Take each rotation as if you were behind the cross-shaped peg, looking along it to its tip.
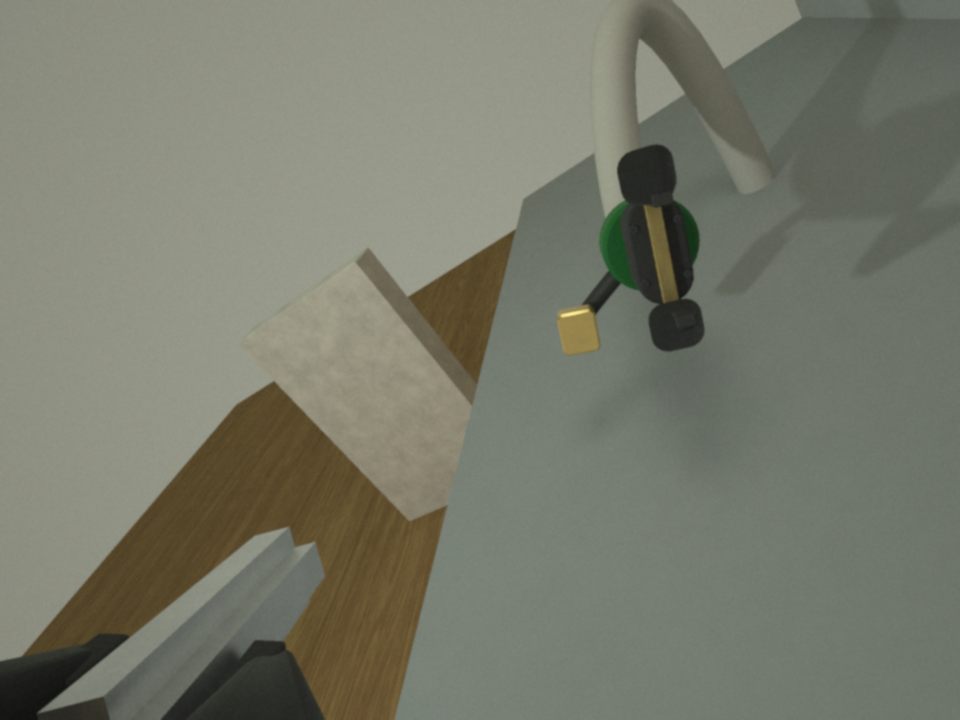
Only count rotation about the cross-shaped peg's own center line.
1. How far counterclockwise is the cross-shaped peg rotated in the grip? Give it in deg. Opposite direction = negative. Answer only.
17
